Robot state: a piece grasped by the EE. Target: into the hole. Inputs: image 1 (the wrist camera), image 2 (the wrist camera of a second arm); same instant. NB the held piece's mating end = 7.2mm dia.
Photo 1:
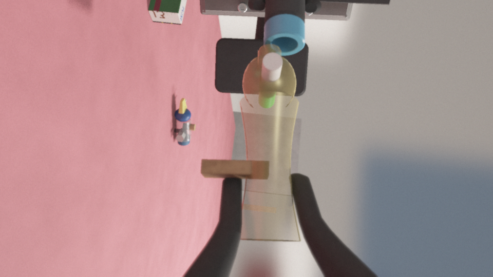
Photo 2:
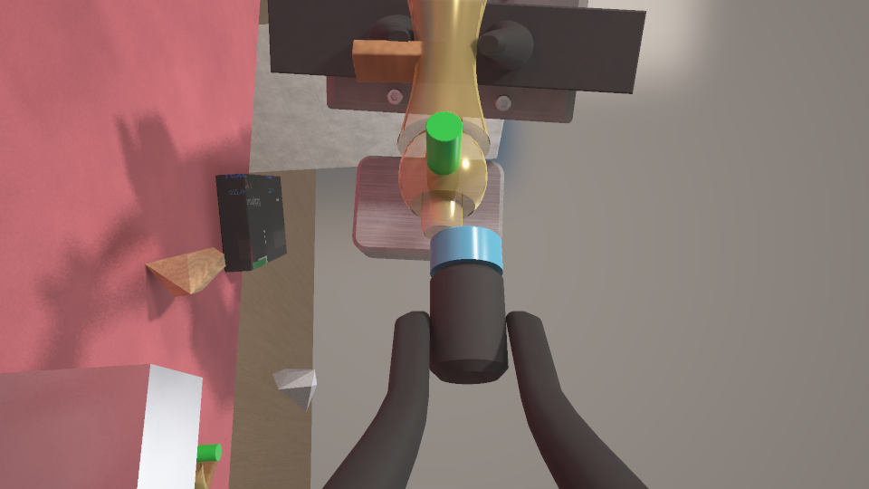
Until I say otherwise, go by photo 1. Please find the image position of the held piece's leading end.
(269, 49)
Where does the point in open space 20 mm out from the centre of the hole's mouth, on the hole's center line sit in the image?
(282, 106)
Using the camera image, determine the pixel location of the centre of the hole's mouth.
(284, 45)
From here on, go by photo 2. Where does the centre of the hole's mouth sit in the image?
(465, 240)
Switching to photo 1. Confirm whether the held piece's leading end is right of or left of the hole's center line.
Left
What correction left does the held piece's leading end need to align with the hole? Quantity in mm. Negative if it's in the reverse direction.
-4.4
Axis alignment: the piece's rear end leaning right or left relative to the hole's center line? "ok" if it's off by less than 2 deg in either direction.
ok
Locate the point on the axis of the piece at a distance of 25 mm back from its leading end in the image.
(268, 125)
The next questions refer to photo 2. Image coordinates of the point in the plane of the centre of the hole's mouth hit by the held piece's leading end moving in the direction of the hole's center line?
(441, 234)
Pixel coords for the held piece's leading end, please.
(441, 233)
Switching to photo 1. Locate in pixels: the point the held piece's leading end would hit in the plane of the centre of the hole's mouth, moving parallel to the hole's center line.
(269, 49)
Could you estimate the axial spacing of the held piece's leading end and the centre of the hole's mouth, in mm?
0.2
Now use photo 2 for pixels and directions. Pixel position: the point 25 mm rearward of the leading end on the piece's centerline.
(444, 115)
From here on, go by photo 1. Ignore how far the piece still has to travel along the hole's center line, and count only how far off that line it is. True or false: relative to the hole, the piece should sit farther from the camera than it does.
False
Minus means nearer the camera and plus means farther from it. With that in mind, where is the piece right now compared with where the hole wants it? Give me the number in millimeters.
+2.1 mm
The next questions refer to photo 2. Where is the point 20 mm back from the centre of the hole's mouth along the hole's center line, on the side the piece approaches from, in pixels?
(463, 146)
